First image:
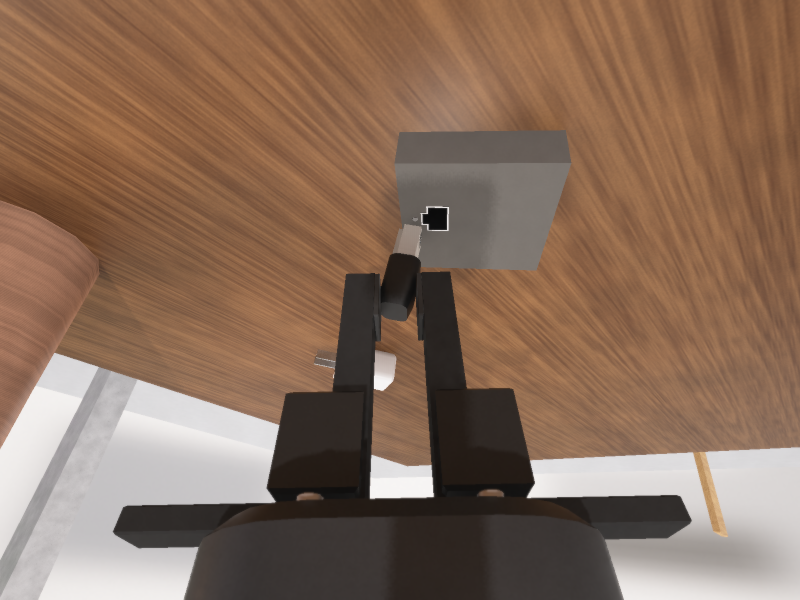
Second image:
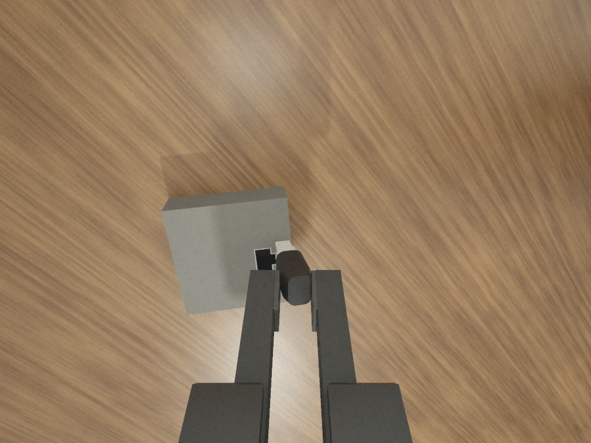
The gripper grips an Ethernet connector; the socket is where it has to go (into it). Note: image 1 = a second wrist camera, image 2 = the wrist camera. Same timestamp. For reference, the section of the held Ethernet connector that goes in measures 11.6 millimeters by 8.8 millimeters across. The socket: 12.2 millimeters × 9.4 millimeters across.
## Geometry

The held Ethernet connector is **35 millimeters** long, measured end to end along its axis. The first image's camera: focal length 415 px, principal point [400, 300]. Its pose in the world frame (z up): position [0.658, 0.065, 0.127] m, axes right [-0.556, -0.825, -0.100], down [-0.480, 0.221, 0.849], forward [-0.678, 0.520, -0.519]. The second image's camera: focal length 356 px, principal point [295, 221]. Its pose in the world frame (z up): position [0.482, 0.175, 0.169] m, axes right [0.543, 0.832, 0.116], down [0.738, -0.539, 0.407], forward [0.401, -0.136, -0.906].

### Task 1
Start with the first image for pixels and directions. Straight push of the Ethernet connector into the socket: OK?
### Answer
No. Tilt the Ethernet connector's tail end 6 degrees right and 3 degrees toward the camera, pivoting on its tip. Roll it 4 degrees counterclockwise, as seen from its tail end. Move the Ethernet connector 9 mm right and 6 mm toward the camera. Then guide it straight in.
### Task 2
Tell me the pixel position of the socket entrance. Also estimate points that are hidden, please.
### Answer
[437, 219]
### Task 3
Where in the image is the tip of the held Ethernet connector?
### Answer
[413, 234]
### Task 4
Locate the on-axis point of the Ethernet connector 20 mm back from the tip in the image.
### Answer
[402, 276]
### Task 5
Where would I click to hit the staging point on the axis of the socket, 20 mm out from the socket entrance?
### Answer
[434, 260]
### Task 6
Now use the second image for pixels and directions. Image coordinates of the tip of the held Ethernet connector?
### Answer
[282, 251]
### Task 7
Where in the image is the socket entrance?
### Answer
[263, 260]
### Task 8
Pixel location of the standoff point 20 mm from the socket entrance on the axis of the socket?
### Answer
[265, 283]
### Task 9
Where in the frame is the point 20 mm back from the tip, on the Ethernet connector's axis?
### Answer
[291, 272]
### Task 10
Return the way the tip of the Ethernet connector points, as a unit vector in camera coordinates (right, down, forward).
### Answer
[-0.23, -0.36, 0.91]
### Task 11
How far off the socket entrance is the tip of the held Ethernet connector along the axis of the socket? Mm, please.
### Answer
3 mm
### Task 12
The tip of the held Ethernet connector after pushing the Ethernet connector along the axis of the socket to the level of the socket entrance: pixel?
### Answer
[282, 248]
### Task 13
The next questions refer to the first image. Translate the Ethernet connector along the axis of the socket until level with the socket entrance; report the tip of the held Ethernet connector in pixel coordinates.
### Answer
[413, 228]
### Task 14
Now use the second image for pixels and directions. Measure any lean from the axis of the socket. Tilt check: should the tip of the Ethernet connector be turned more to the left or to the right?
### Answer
right
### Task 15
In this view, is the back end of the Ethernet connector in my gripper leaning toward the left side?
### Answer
No
